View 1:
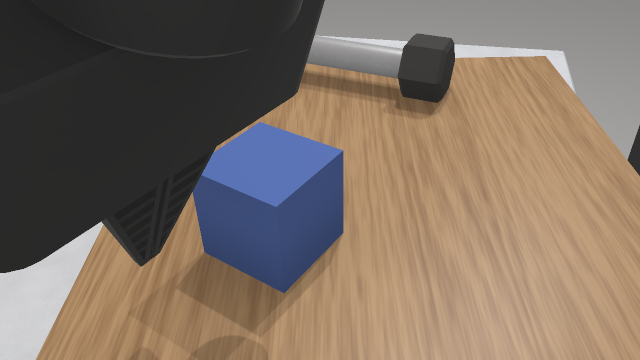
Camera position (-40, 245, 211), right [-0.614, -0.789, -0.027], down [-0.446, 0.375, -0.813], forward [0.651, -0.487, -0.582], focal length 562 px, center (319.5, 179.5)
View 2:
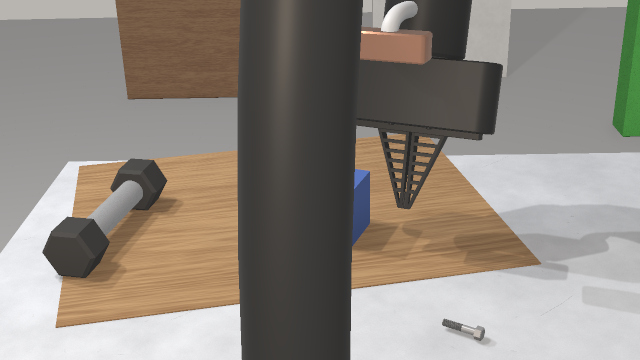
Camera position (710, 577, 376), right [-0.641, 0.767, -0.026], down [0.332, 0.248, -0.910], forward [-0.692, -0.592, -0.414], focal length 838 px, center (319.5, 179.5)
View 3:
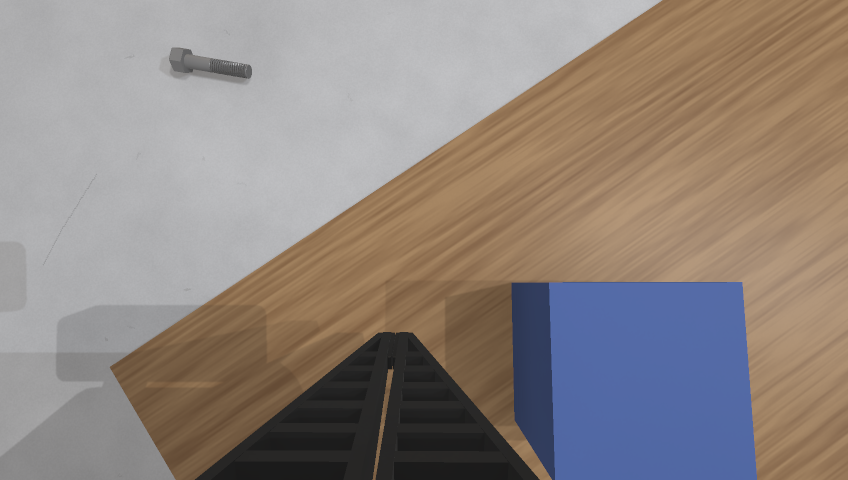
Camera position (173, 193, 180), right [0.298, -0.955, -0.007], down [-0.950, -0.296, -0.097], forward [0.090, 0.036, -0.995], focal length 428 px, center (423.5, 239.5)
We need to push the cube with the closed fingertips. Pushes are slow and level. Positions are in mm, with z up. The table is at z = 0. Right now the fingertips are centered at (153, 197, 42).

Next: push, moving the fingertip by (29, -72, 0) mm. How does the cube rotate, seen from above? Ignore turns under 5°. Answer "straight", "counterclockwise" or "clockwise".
clockwise

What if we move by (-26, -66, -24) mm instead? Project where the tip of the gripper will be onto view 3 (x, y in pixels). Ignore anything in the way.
(550, 455)

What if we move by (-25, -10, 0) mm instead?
(400, 426)

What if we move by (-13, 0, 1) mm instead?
(382, 377)

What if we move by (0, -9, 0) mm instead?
(422, 347)

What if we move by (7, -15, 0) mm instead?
(448, 331)

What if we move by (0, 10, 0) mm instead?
(366, 329)
